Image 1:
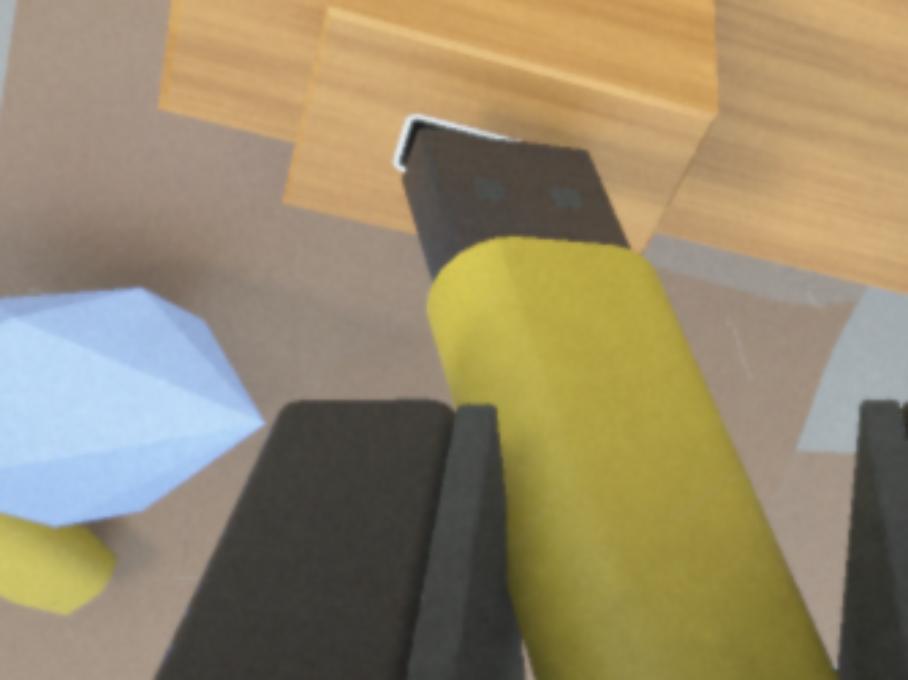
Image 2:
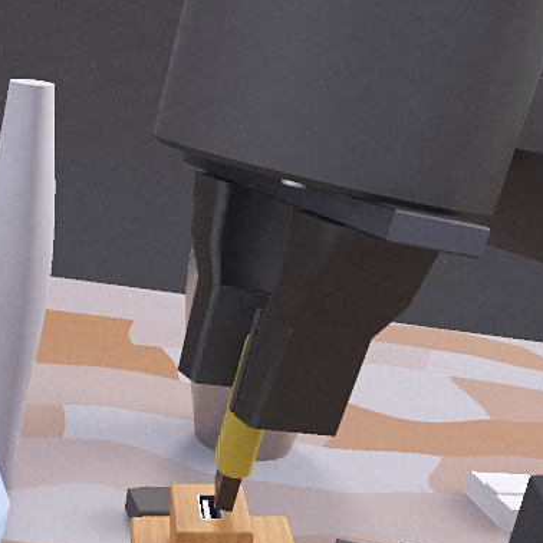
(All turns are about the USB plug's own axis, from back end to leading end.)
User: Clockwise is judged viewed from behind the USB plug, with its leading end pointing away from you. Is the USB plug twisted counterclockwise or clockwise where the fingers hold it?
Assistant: clockwise
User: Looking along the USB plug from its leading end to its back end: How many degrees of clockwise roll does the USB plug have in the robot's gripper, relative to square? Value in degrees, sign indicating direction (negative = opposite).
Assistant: -25
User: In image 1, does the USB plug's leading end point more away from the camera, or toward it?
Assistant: away
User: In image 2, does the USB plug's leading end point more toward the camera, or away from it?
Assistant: away
